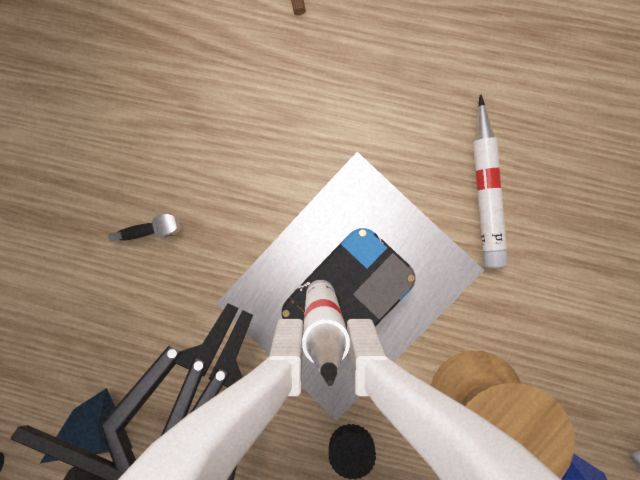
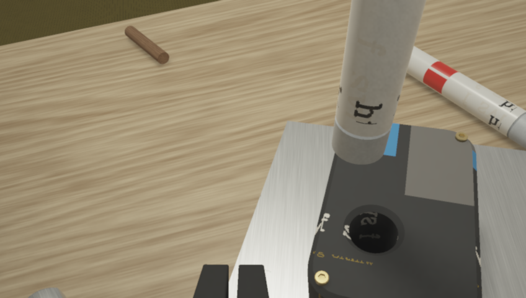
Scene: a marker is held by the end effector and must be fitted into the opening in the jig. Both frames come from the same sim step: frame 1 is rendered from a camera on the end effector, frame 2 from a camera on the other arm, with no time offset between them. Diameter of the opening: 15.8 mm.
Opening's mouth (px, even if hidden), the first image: (324, 303)
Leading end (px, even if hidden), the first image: (320, 293)
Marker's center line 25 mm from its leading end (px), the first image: (321, 303)
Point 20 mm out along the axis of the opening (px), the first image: (323, 309)
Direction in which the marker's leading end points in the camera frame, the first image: [0.00, -0.06, 1.00]
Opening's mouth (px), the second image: (373, 228)
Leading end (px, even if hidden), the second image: (357, 147)
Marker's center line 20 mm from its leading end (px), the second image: (368, 93)
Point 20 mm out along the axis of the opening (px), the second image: (379, 191)
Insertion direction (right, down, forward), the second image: [0.10, 0.68, 0.72]
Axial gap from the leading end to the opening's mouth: 30.2 mm
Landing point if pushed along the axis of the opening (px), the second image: (352, 208)
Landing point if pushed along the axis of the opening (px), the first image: (323, 286)

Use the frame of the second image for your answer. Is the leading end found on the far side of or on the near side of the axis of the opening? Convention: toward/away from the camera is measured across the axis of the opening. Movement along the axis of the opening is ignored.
Far side

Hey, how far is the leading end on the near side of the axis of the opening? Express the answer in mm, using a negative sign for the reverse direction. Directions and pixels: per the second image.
-7.0

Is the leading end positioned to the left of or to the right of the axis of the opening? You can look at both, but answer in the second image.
Left

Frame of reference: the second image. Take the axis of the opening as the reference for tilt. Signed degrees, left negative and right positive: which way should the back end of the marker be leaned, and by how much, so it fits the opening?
-4.7°

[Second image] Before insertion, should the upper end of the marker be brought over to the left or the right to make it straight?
left
